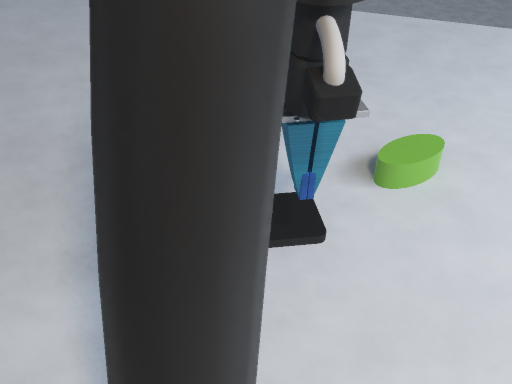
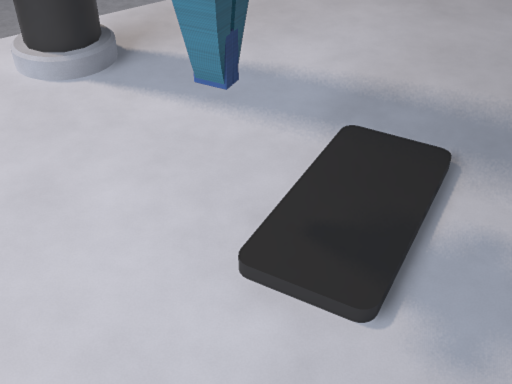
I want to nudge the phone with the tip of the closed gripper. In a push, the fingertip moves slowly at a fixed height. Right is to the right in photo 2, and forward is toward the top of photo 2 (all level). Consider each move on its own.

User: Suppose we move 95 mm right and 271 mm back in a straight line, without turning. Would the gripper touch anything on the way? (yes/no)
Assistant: no

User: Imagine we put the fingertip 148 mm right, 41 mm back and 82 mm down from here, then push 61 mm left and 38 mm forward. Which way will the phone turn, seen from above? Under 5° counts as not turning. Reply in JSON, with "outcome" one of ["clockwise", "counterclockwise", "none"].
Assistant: {"outcome": "none"}

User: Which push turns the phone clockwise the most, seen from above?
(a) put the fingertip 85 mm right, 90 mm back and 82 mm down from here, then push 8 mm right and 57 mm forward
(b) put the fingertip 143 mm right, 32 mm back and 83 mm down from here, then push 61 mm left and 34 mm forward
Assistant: (a)

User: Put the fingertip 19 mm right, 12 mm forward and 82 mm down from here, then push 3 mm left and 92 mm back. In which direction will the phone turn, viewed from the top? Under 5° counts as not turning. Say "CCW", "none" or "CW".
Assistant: CCW

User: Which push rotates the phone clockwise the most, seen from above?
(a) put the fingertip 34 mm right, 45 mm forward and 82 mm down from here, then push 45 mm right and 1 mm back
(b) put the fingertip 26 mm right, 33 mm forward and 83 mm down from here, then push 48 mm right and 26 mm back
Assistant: (a)

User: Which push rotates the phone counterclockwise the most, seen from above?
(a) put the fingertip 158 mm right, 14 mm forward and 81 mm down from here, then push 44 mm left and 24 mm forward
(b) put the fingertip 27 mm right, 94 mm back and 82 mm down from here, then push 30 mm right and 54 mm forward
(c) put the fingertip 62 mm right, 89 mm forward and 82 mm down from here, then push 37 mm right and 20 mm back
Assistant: (a)
